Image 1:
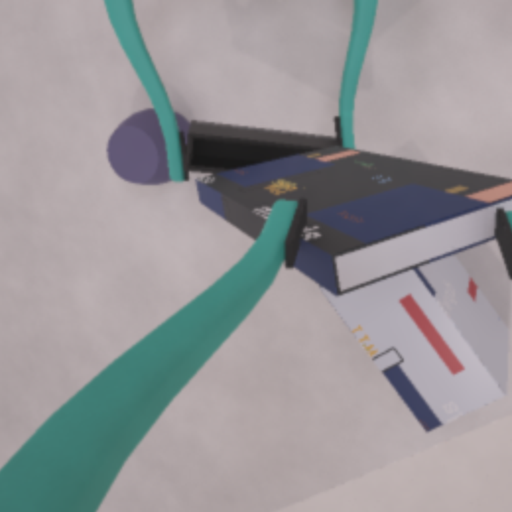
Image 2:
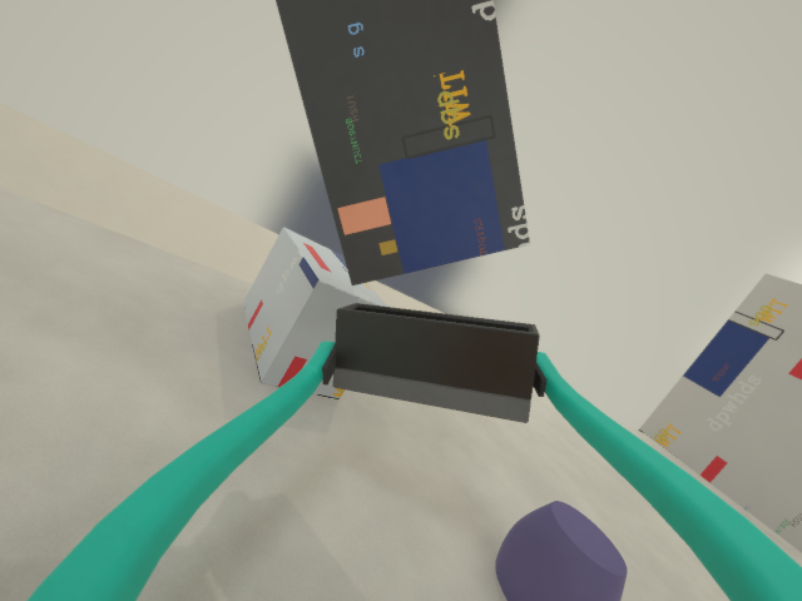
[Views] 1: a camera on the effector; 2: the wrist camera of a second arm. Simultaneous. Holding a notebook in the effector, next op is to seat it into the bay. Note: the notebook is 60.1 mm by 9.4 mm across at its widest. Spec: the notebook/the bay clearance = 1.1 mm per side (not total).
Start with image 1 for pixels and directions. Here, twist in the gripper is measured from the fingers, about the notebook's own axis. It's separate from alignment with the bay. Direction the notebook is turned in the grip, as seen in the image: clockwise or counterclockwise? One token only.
counterclockwise

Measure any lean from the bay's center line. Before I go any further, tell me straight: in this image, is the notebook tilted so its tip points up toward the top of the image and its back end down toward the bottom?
No

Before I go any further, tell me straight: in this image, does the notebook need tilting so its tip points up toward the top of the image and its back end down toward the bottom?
Yes

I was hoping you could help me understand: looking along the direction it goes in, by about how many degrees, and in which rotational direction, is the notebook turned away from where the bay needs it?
16° counterclockwise

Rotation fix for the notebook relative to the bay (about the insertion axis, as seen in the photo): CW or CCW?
CW

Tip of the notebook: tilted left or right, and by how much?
Left by 17°

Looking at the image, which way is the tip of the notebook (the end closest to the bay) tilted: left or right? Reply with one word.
left

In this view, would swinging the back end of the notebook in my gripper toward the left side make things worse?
No
